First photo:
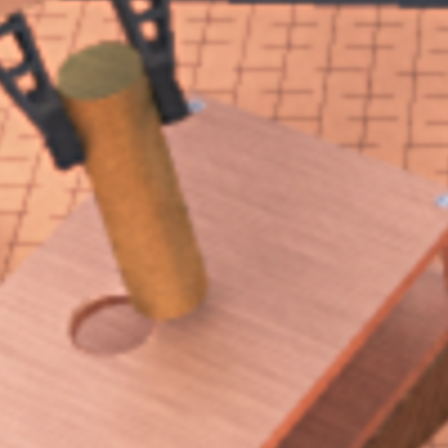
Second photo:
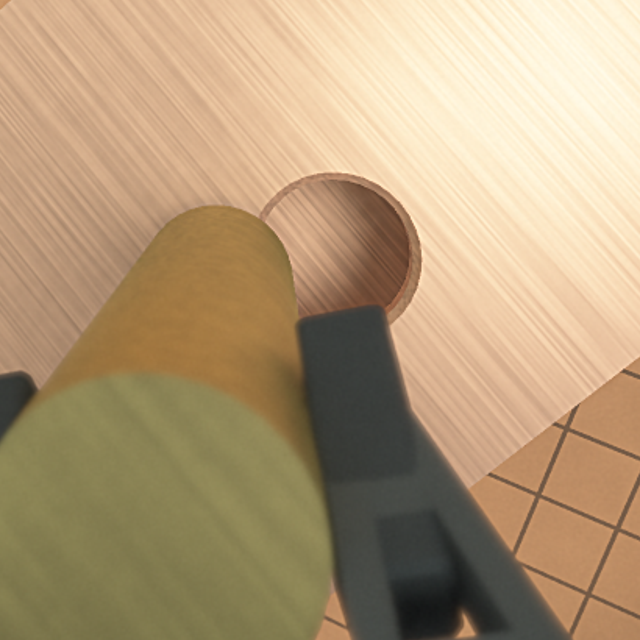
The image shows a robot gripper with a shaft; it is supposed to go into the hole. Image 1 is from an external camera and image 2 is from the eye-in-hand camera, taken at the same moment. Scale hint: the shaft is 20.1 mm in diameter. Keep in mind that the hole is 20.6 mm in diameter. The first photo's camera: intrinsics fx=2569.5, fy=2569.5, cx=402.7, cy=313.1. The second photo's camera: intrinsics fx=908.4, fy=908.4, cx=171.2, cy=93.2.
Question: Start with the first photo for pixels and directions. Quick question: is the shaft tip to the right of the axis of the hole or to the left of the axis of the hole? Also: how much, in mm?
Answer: Right, 15 mm
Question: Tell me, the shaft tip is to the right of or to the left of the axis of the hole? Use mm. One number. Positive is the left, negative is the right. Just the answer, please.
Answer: -15
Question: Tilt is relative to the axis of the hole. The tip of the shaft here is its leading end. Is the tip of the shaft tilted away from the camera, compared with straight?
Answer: No
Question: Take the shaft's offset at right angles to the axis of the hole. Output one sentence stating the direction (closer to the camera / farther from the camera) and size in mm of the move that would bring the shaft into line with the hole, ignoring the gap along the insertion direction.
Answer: Move it 3 mm closer to the camera.
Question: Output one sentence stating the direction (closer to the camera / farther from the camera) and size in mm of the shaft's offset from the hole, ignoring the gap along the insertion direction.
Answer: The shaft is 3 mm farther from the camera.
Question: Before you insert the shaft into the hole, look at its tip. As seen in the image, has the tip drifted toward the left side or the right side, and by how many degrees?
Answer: The right side, 3 degrees
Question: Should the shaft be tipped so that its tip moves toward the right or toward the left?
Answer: Its tip should move toward the left.
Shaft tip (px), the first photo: [169, 289]
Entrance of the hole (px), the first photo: [112, 322]
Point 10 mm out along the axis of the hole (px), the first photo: [104, 294]
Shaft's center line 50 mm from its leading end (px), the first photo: [120, 139]
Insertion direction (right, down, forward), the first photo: [0.11, 0.68, 0.72]
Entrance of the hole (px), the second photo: [334, 257]
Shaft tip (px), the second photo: [216, 280]
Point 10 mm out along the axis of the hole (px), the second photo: [336, 270]
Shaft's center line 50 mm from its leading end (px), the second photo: [181, 416]
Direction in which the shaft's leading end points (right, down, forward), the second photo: [0.10, -0.01, 0.99]
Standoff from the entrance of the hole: 2 mm
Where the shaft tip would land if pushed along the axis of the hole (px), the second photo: [218, 277]
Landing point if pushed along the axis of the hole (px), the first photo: [171, 296]
